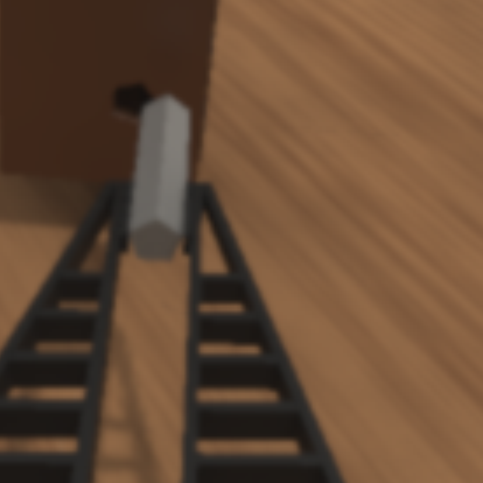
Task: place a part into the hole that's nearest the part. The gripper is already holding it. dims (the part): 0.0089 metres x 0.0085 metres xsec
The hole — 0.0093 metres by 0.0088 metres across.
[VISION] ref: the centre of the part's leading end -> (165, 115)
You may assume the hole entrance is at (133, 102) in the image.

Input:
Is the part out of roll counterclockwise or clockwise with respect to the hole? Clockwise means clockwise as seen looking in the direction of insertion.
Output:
counterclockwise
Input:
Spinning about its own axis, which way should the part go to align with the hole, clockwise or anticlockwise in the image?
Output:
It should go clockwise.
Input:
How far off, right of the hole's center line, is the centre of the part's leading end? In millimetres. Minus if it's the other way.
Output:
+6.7
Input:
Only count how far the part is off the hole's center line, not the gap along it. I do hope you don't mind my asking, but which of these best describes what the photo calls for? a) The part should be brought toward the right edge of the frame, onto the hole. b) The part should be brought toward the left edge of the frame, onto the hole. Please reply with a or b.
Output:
b
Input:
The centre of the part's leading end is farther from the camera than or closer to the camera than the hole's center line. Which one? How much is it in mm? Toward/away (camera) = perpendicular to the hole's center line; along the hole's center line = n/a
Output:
closer, 4.9 mm
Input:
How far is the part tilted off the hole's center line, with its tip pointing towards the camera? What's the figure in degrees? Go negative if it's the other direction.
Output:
0
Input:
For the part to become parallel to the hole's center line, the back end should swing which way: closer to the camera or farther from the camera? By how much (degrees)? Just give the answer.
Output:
0 degrees
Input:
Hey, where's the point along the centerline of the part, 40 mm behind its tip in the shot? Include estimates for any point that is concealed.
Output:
(155, 237)
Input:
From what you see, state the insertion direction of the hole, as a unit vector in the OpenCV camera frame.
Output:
[-0.04, -0.56, 0.83]
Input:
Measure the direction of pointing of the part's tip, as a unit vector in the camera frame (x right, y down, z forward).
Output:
[-0.04, -0.55, 0.83]
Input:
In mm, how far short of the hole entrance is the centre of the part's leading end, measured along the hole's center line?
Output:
12.4 mm
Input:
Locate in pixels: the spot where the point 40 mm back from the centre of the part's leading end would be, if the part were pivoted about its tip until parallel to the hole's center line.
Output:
(155, 239)
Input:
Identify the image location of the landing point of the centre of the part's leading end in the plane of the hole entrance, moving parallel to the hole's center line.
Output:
(168, 85)
